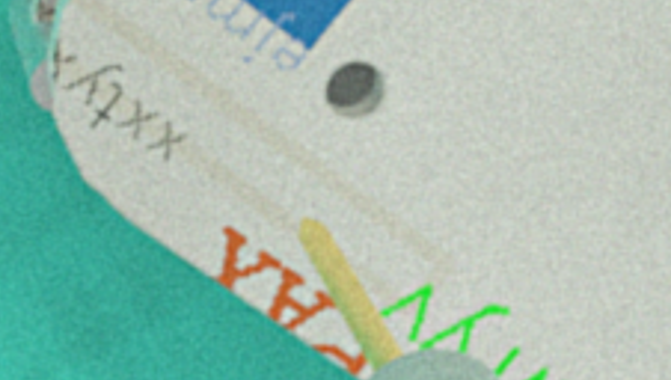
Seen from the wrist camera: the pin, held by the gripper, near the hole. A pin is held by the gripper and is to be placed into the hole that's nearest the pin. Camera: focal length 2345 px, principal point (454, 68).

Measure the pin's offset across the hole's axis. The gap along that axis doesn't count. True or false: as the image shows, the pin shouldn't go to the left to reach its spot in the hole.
True
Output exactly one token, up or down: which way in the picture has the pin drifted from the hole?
down
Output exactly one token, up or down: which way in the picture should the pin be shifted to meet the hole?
up
